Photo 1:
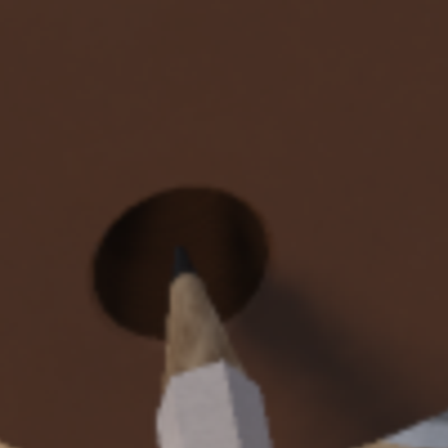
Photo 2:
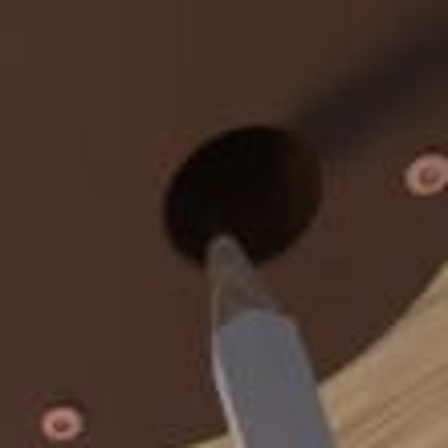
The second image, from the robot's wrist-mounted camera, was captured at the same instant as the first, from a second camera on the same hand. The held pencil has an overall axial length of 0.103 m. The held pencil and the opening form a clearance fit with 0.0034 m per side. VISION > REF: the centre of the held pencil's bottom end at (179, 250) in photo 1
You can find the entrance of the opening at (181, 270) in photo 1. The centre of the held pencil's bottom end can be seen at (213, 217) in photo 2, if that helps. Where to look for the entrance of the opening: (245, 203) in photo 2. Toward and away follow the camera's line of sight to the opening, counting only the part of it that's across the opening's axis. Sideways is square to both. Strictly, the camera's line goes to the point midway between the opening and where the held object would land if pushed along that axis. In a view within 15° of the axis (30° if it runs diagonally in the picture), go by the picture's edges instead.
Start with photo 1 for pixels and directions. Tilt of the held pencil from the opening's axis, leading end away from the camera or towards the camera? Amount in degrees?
0 degrees
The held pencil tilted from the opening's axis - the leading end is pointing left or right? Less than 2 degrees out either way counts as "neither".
neither
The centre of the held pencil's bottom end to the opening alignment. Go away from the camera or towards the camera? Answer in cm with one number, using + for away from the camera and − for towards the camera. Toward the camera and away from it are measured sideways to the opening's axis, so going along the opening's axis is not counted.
0.33
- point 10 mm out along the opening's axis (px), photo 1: (193, 343)
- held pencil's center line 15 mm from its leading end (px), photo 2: (243, 313)
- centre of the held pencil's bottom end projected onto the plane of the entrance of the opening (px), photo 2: (210, 205)
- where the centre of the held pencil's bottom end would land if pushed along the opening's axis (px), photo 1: (177, 237)
